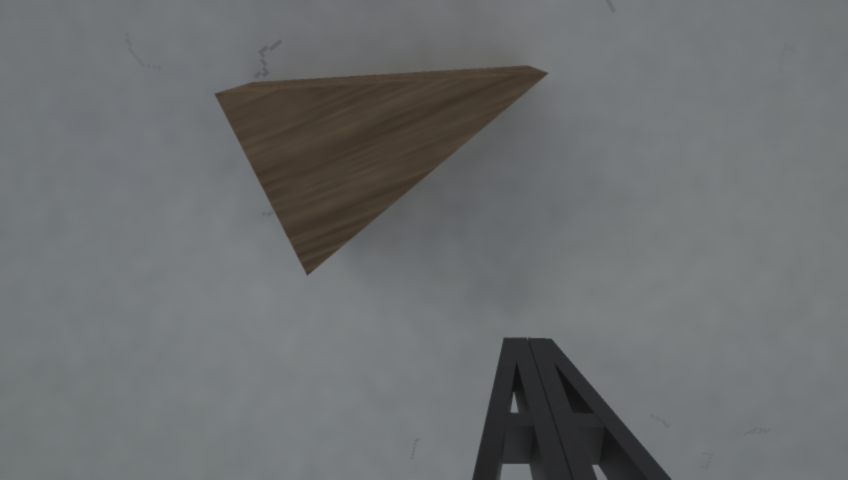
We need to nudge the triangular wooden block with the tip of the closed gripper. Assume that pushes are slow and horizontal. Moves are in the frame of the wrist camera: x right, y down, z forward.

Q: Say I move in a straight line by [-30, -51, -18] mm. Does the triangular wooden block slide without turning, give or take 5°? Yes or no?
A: No
